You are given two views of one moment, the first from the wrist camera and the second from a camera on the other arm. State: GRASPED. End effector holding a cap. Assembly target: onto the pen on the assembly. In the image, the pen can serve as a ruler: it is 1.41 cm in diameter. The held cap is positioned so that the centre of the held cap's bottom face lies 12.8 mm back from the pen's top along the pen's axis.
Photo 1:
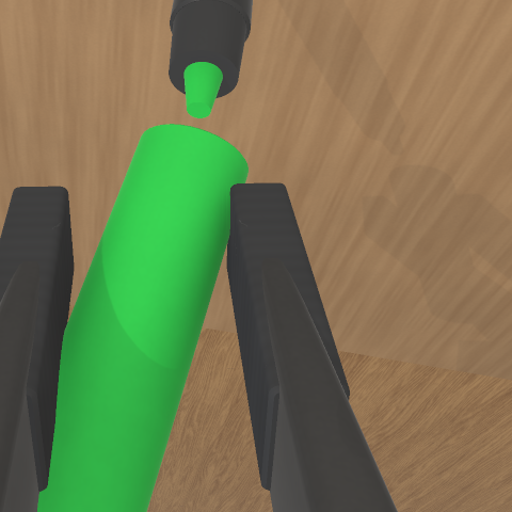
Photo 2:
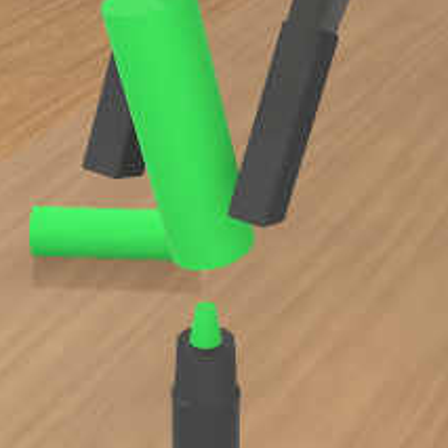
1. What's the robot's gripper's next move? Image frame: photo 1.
Tilt the cap's rear end 10.2 deg right and 8.7 deg closer to the camera, pivoting on its leading end. Shift the cap 3.5 mm farther from the camera. Then slide it straight on.
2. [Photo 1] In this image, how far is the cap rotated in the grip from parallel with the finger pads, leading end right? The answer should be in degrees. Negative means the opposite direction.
+19.3
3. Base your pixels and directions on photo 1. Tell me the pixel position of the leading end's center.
(193,155)
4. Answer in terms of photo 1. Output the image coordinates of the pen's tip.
(198,110)
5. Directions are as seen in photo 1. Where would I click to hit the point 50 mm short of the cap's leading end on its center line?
(80,481)
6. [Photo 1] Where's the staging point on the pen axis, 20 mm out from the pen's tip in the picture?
(186,205)
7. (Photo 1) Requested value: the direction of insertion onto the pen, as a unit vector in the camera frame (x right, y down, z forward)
[0.16, -0.76, 0.63]
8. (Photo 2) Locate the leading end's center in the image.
(213,247)
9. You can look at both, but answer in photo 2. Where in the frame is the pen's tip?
(205,306)
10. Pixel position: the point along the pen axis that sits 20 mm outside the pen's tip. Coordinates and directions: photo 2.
(205,223)
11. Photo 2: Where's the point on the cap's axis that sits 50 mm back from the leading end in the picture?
(155,26)
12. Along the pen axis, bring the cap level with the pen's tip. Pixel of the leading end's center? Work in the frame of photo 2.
(213,299)
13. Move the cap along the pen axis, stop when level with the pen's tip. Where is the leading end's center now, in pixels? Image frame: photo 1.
(201,97)
